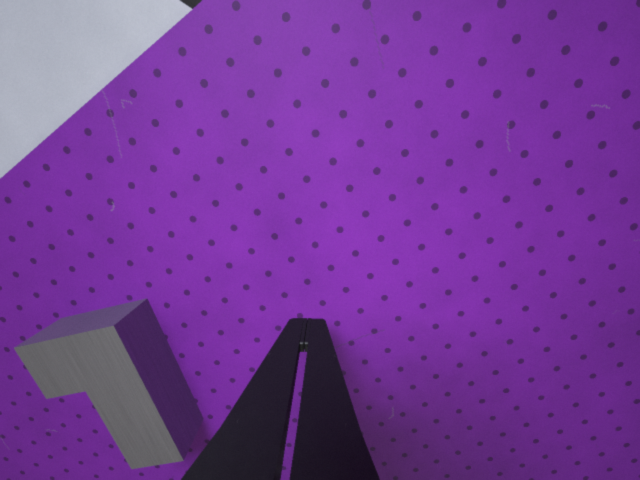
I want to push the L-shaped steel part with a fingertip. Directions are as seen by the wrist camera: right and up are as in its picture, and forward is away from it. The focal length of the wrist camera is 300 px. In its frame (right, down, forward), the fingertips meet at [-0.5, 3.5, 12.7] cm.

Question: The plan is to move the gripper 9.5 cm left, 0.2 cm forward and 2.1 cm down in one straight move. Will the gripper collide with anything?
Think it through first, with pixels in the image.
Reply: Path of the gripper's tip: [307, 321] to [88, 368]
Height above the table: 1.1 cm to 1.9 cm
After 6.4 cm, a finger hits the L-shaped steel part at [134, 366].
Answer: Yes

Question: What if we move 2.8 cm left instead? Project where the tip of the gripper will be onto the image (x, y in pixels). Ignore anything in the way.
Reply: [242, 321]

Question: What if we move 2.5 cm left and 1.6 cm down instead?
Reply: [247, 359]
